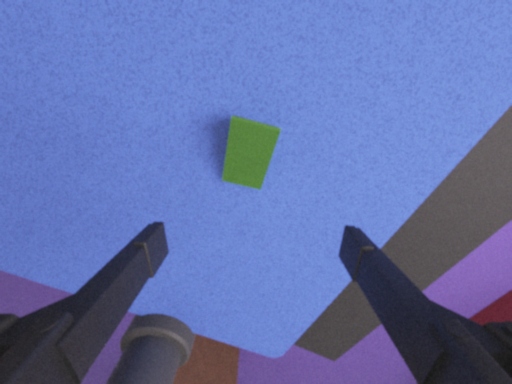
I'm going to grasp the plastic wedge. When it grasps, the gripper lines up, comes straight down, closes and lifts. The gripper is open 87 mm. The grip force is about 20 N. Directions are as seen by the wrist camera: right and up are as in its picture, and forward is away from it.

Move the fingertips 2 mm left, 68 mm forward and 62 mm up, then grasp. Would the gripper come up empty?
No.

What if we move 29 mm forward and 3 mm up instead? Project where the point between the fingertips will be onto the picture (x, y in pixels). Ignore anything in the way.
(254, 223)
